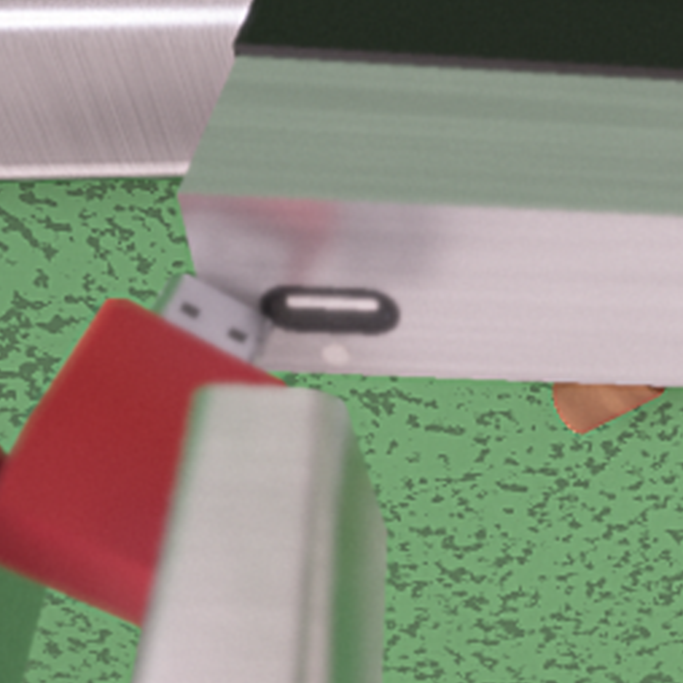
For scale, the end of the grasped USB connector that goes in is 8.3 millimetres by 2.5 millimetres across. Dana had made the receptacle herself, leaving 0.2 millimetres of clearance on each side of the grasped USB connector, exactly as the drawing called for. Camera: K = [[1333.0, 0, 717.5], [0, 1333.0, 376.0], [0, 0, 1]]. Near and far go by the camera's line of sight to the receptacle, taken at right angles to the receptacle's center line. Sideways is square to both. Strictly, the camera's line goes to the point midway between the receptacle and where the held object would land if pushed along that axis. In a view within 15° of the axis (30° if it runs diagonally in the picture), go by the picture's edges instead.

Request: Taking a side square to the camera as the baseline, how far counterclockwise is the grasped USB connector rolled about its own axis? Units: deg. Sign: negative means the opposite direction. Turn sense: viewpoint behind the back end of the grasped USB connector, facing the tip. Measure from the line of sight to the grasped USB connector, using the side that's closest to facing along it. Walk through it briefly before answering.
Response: Across its tip, its midline runs from (171, 276) to (273, 331)
Square to the camera, that would run from (170, 278) to (274, 329)
So it's rolled about 3° clockwise
Answer: -3
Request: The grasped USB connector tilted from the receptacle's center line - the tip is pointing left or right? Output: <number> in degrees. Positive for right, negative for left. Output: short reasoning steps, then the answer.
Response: Tip at (223, 304)
20 mm back along its center line: (113, 503)
If it were straight, that would be at (150, 508)
The difference has a component of 36.7 px left
At about 16.87 px/mm, that's 36.7 / 16.87 = 2.2 mm
Its back end leans asin(2.2 / 20) = 6° that way, so its tip points right
Answer: 6
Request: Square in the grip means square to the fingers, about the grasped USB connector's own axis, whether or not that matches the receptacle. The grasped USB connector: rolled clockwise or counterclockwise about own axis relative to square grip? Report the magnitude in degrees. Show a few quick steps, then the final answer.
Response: Across its tip, its midline runs from (171, 276) to (273, 331)
Square in the fingers, that would run from (168, 298) to (277, 310)
So it's rolled about 32° clockwise
Answer: clockwise, 32°
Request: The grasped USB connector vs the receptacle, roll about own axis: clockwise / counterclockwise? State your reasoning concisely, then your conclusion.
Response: Across its tip, its midline runs from (171, 276) to (273, 331)
Matched to the receptacle, that would run from (168, 298) to (277, 310)
So it's rolled about 32° clockwise
Answer: clockwise
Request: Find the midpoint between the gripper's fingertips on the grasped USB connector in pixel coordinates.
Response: (122, 465)
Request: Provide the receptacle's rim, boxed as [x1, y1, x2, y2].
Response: [272, 294, 388, 326]
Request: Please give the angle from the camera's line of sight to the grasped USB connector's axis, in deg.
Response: 46°
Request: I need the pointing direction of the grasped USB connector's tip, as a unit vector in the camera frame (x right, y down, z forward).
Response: [0.07, -0.67, 0.74]
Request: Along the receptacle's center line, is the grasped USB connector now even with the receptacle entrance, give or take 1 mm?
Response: yes
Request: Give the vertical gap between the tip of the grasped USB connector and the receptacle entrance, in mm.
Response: 0.6 mm
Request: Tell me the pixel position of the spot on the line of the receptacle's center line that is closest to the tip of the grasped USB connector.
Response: (329, 315)
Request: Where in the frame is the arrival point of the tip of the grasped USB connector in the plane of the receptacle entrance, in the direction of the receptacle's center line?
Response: (224, 299)
